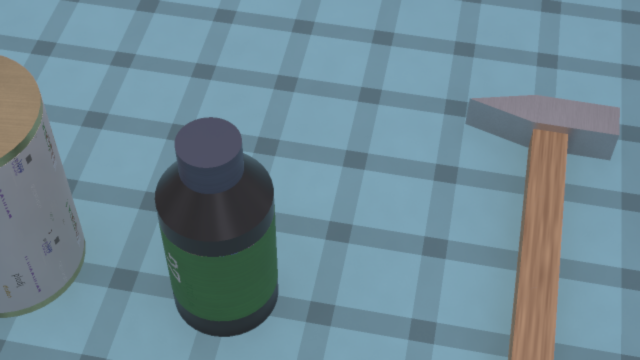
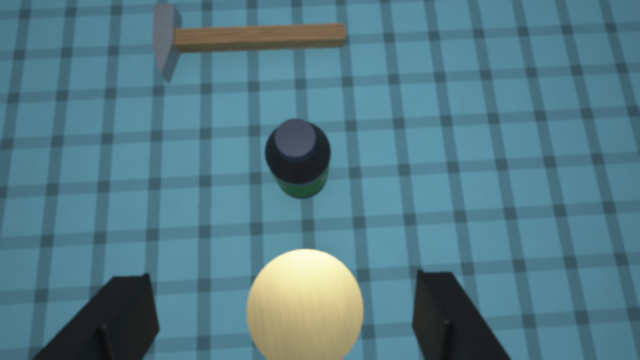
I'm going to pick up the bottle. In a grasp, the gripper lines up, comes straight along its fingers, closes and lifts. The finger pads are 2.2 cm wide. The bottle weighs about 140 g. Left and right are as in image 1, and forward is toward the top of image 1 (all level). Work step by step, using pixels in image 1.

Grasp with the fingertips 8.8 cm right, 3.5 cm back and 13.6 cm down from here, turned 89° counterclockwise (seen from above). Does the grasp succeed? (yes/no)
Open fingertips: (115, 197) and (299, 238)
Their height above the table: 8.5 cm
Way in: clear.
The fingers overlap it by 1.2 cm from their tips.
They meet a corner or a slope.
That's too steep for friction to hold.
Answer: no
